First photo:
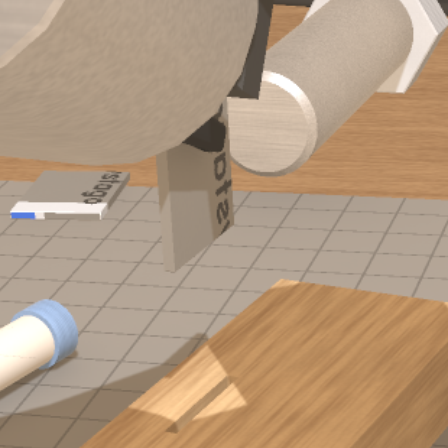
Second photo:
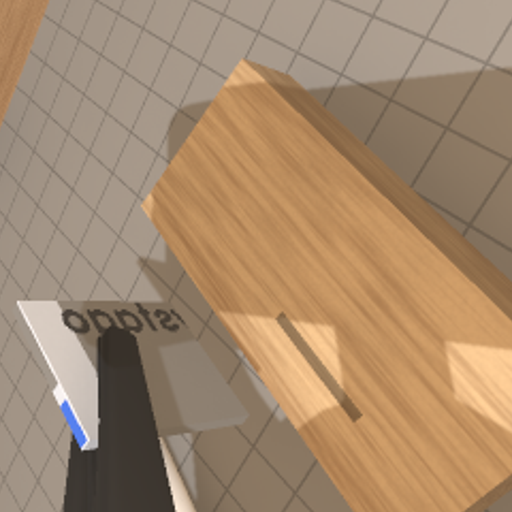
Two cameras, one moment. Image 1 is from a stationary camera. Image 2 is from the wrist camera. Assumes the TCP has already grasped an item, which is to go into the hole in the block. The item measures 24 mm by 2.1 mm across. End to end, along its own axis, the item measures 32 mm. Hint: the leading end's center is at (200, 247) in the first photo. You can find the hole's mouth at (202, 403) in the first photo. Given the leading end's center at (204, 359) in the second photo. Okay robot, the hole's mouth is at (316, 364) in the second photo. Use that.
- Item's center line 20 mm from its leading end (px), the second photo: (113, 365)
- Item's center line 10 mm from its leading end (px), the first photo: (196, 194)
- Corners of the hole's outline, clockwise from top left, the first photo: (164, 431), (227, 375), (238, 377), (176, 433)
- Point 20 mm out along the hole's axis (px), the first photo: (195, 301)
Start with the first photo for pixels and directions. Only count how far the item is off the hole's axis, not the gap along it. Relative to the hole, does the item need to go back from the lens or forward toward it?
Forward toward the lens, 2.7 mm.
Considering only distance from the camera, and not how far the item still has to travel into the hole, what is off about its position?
It is too far from the camera
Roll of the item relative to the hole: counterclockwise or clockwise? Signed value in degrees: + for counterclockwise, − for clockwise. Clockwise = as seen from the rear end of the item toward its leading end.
2
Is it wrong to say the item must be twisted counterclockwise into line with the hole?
Yes
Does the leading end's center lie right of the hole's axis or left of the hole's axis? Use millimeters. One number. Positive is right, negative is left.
1.4
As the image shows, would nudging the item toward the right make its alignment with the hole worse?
Yes
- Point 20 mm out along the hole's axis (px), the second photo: (249, 370)
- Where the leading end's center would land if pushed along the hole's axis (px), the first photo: (209, 396)
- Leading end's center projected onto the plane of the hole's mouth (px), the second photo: (306, 352)
